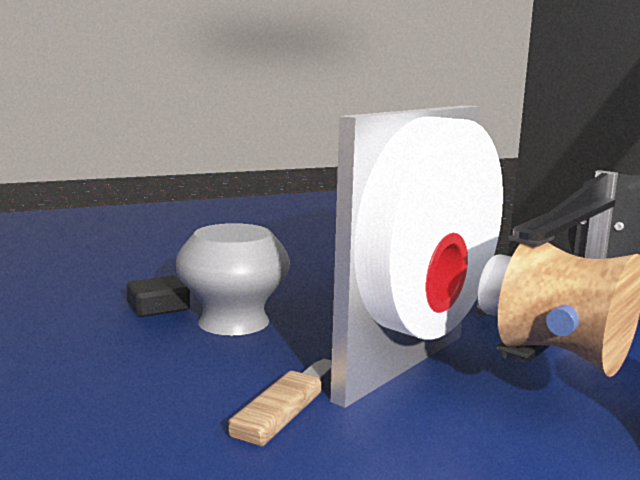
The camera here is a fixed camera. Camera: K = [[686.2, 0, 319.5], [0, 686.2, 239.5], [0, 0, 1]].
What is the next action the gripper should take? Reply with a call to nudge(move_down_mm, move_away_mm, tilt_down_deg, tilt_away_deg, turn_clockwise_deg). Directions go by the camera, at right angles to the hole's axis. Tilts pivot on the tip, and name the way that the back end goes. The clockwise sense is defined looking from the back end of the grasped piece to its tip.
nudge(0.0, -0.1, 0, 0, 0)
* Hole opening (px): (448, 273)
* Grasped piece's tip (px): (491, 283)
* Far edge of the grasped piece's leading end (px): (502, 286)
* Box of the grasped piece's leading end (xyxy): [478, 255, 504, 311]
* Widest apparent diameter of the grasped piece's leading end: 57 px
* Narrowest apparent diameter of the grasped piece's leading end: 23 px
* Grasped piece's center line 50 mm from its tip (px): (588, 306)
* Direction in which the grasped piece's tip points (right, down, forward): [-0.77, -0.19, 0.61]
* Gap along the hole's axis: 25.1 mm
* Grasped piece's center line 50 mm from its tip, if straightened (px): (588, 306)
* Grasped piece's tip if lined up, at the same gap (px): (491, 283)
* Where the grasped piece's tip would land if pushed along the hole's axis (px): (448, 273)
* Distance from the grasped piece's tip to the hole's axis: 0.1 mm
